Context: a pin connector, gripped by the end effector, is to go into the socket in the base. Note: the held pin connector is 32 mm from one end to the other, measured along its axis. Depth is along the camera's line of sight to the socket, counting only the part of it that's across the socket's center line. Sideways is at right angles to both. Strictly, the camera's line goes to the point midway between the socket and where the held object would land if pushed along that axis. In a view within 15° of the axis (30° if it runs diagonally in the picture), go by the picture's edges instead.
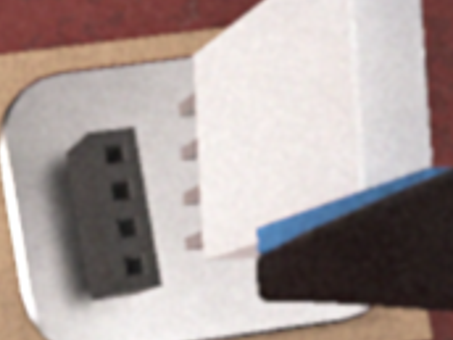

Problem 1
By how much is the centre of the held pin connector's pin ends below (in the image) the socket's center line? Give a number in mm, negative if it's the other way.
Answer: +0.6
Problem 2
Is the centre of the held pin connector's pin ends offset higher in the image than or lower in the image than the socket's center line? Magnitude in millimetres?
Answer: lower, 0.6 mm
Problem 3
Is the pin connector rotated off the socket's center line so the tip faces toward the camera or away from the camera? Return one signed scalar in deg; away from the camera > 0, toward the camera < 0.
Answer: -1
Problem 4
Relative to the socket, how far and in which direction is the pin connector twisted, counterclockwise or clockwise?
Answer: It's twisted 7° clockwise.
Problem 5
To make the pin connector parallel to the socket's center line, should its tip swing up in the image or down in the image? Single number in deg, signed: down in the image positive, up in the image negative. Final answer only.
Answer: +2
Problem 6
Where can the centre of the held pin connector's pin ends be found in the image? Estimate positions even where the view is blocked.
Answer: (188, 176)
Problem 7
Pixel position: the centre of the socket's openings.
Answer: (125, 208)
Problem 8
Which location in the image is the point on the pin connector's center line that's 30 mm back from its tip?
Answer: (374, 80)
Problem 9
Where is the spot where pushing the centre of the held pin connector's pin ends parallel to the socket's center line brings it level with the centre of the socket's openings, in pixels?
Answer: (123, 214)
